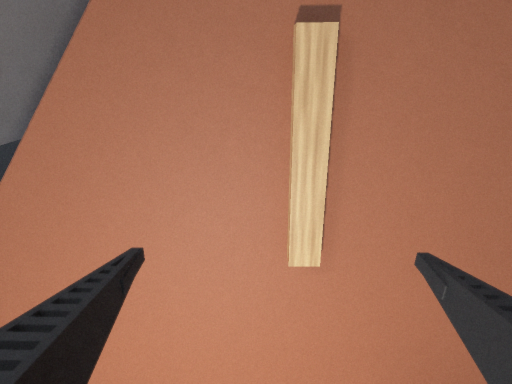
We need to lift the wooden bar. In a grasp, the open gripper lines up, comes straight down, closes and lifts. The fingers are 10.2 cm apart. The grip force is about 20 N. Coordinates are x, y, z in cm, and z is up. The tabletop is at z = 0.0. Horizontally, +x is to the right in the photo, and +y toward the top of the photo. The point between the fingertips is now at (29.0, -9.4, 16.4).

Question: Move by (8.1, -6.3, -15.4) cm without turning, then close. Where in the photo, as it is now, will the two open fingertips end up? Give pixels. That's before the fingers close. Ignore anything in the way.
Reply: (299, 218) and (411, 220)

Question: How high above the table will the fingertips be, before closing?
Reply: 1.0 cm

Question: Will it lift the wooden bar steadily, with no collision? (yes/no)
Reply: no
